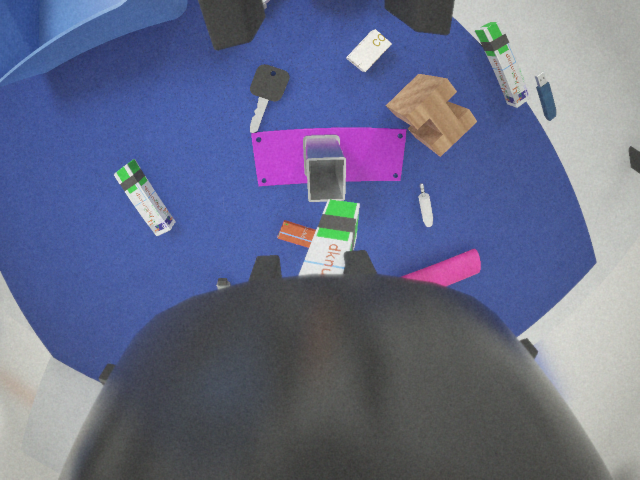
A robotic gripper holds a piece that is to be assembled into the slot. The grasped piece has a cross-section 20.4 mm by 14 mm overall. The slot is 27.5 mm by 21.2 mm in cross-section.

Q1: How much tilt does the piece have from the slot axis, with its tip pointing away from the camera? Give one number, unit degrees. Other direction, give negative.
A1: -4
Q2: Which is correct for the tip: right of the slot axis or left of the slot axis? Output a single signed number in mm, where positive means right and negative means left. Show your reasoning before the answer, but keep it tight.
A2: Tip at (343, 217), slot at (326, 180)
Gap along the axis ≈ 47.4 mm
Pushed straight in, it lands at (332, 176)
Its miss has a component of 7.1 px right
Scale that way ≈ 1.6 px/mm
Offset = 7.1 / 1.6 = 4.4 mm
Final answer: 4.4
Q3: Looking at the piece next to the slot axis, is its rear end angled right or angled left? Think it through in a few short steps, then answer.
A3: Tip at (343, 217)
30 mm back along its center line: (328, 267)
If it were straight, that would be at (354, 261)
The difference has a component of 26.0 px left
At about 2.62 px/mm, that's 26.0 / 2.62 = 9.9 mm
Its rear end leans asin(9.9 / 30) = 19° that way, so its tip points right
Final answer: left
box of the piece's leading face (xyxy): [330, 199, 358, 234]
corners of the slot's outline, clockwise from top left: (308, 160), (343, 159), (342, 198), (310, 200)
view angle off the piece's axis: 41 degrees
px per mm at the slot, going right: 1.6
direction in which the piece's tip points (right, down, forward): [0.25, -0.69, 0.68]
